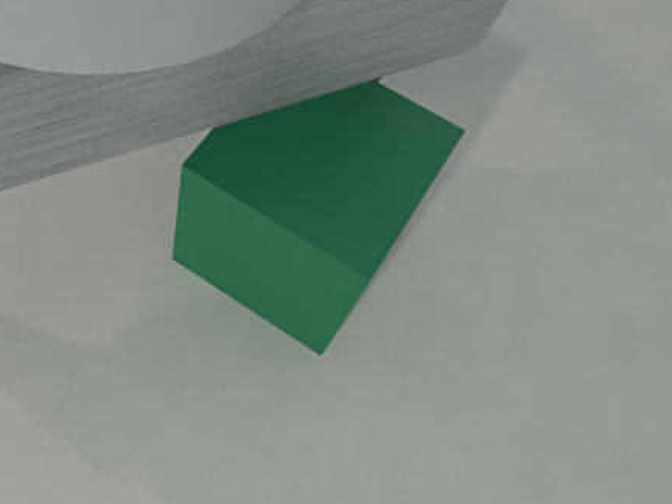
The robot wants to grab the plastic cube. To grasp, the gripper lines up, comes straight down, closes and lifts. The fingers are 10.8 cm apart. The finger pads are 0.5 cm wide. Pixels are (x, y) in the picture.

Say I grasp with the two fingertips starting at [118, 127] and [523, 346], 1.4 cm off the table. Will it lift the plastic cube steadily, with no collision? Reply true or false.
true
